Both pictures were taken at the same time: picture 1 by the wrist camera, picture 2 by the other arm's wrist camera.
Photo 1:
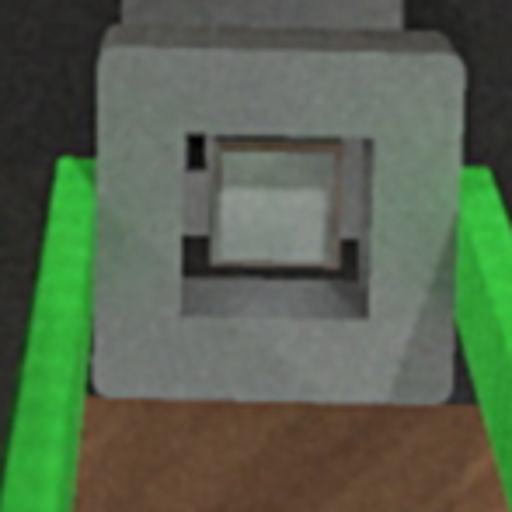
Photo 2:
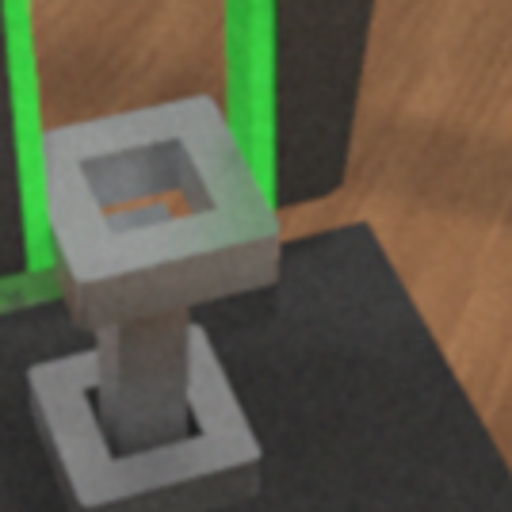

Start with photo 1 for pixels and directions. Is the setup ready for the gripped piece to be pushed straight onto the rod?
Yes. It's lined up and straight, so guide it straight on.
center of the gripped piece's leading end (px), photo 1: (271, 193)
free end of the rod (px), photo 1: (277, 206)
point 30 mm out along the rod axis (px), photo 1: (311, 407)
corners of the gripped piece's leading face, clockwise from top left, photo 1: (103, 22), (449, 30), (436, 361), (97, 353)
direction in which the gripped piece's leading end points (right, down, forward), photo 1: [0.00, -0.12, 0.99]
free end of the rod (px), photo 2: (140, 233)
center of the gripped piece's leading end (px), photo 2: (146, 236)
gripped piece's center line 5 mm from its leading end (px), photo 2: (146, 197)
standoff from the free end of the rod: 0 mm
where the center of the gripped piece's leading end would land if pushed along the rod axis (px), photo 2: (146, 238)
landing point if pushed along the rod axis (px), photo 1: (271, 192)
